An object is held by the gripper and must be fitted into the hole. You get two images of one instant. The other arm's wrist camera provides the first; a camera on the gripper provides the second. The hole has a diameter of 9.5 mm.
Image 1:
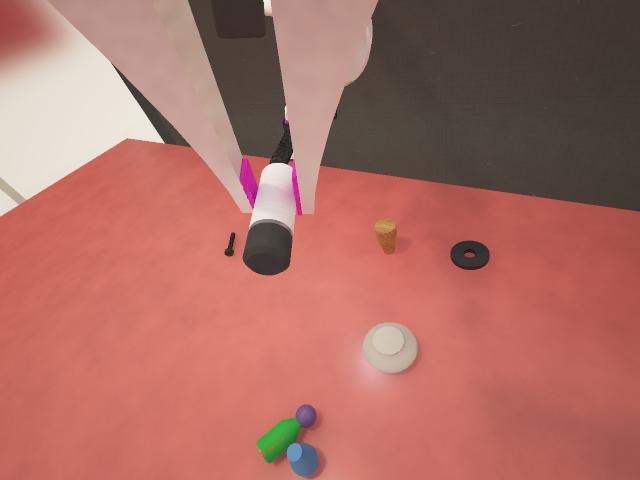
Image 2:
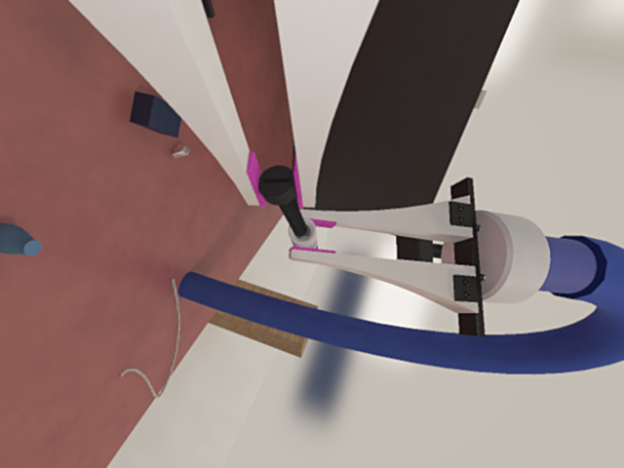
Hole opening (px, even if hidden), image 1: (280, 178)
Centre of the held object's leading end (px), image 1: (277, 166)
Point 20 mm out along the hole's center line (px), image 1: (284, 151)
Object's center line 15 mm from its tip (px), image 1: (284, 150)
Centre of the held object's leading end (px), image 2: (300, 230)
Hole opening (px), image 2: (301, 230)
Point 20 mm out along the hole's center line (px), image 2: (299, 219)
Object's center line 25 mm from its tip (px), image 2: (290, 209)
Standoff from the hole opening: 9 mm
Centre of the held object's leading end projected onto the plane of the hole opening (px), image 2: (301, 234)
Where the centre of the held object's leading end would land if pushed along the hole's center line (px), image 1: (275, 178)
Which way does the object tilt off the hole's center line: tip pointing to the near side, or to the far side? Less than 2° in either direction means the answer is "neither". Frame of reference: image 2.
Near side
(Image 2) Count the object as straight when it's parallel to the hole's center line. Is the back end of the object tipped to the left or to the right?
left
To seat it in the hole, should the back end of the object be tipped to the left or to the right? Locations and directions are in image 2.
right
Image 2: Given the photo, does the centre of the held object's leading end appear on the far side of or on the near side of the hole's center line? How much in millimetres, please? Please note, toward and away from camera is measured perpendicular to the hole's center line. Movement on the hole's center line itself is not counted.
2 mm to the near side
